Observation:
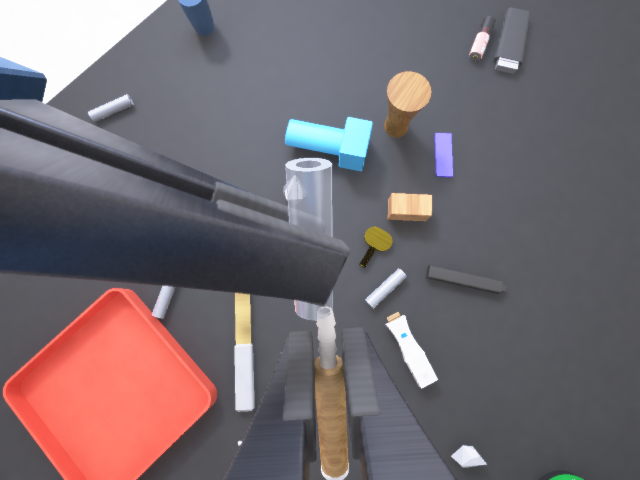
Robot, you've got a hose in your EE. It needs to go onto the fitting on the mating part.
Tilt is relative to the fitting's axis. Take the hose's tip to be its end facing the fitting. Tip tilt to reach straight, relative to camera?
6° toward the camera.

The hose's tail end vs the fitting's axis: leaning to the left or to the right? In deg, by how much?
2° right

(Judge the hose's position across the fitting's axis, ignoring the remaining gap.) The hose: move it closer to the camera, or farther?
Farther

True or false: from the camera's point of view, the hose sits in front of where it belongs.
True

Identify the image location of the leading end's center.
[313, 308]

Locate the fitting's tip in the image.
[325, 310]

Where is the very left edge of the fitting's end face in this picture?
[317, 311]

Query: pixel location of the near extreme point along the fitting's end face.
[325, 314]

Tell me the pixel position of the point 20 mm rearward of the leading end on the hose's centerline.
[312, 254]

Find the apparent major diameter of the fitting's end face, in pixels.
15

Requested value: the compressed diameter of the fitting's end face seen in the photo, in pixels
8

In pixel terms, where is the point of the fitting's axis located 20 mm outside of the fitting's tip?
[321, 255]

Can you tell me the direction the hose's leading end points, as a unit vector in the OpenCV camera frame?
[0.02, 0.88, 0.47]

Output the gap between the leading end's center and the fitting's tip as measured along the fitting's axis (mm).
2.4

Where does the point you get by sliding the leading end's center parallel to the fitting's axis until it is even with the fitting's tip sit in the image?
[314, 314]

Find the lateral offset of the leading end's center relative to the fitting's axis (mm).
4.1
